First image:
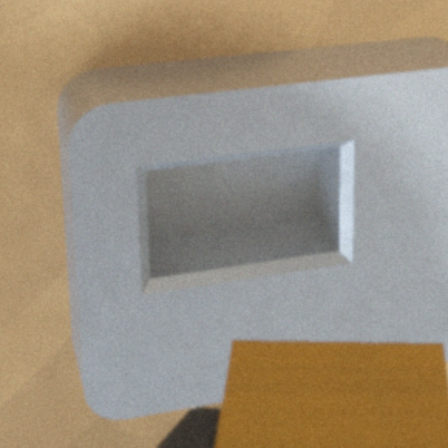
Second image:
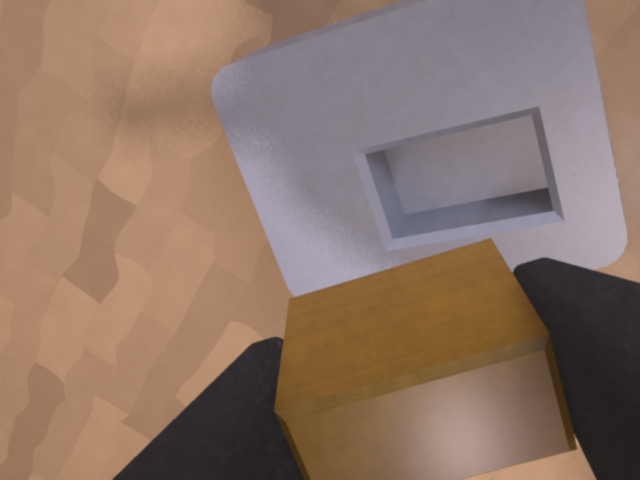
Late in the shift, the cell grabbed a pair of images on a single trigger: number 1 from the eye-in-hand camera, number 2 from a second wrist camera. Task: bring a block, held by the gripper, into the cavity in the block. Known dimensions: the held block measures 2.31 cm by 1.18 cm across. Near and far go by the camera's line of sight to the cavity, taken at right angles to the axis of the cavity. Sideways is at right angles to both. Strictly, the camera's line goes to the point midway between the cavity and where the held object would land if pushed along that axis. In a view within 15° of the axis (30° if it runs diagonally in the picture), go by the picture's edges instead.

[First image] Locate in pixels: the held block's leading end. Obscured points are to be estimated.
(337, 383)

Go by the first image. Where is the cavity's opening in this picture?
(248, 216)

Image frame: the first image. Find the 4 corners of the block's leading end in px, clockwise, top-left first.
(240, 342), (435, 345), (432, 423), (241, 420)

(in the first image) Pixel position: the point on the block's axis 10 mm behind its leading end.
(336, 439)

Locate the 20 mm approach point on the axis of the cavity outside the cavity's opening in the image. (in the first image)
(288, 286)

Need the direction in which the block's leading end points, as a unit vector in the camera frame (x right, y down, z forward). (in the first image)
[0.01, -0.32, 0.95]

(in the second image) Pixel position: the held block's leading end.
(402, 310)

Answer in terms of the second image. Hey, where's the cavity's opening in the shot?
(455, 185)

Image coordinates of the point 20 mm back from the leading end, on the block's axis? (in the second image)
(425, 419)

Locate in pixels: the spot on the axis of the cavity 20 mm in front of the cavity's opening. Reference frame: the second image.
(434, 240)

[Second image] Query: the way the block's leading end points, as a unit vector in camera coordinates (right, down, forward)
[0.01, -0.37, 0.93]

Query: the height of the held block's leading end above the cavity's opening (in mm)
40.1 mm

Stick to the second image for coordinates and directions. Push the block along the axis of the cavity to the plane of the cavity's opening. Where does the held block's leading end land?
(453, 178)

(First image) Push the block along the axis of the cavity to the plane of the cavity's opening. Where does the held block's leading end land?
(248, 224)

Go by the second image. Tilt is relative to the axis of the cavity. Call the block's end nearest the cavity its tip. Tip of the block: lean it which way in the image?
Right

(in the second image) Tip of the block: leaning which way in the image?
Left

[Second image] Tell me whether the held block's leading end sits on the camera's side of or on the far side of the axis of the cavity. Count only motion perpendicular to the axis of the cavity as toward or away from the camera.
Camera's side

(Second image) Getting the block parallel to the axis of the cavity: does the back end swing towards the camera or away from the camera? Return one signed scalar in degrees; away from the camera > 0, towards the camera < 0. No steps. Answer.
11

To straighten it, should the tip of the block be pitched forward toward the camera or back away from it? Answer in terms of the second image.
The tip should be pitched forward toward the camera.

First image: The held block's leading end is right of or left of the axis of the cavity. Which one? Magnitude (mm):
Left, 0.6 mm
